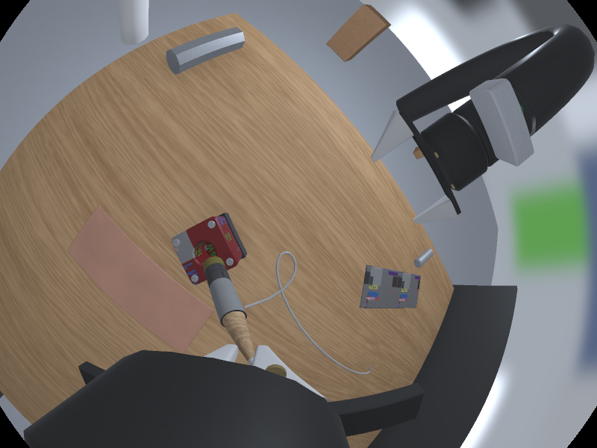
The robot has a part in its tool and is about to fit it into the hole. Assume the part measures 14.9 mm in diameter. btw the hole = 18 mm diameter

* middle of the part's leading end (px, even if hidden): (213, 264)
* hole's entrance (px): (204, 253)
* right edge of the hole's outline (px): (215, 253)
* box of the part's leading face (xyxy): [204, 256, 222, 271]
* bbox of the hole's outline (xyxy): [193, 241, 215, 264]
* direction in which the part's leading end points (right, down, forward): [-0.50, -0.43, 0.75]
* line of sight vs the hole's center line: 20°
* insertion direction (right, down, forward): [-0.14, -0.05, 0.99]
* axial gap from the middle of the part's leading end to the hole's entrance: 16 mm
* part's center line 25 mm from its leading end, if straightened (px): (203, 274)
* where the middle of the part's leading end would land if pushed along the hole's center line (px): (218, 259)
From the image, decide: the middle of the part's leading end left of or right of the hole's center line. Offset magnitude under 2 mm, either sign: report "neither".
right
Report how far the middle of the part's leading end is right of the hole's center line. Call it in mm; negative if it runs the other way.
11
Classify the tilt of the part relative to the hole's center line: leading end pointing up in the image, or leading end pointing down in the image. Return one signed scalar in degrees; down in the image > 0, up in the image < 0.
-23
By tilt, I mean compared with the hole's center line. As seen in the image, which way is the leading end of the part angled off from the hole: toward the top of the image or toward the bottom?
top
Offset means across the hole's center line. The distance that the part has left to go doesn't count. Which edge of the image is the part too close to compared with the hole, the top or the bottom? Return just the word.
bottom
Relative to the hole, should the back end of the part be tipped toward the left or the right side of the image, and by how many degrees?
Toward the left side, 22 degrees
